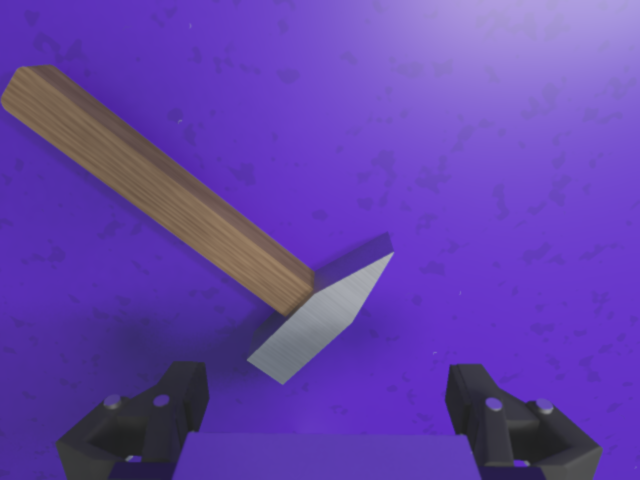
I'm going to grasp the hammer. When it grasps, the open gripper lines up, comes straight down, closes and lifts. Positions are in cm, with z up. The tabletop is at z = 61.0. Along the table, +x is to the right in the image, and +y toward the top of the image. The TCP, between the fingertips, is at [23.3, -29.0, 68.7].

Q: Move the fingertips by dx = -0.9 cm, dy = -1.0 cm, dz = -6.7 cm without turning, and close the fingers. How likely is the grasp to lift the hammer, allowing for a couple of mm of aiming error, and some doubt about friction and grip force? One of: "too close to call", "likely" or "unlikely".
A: too close to call
